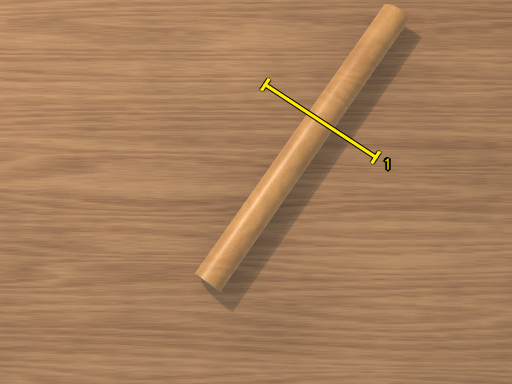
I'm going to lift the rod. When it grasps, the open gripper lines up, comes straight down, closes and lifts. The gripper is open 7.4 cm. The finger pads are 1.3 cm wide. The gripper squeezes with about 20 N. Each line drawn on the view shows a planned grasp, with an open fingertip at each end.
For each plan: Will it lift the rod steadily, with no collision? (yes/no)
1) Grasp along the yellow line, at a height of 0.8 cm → yes
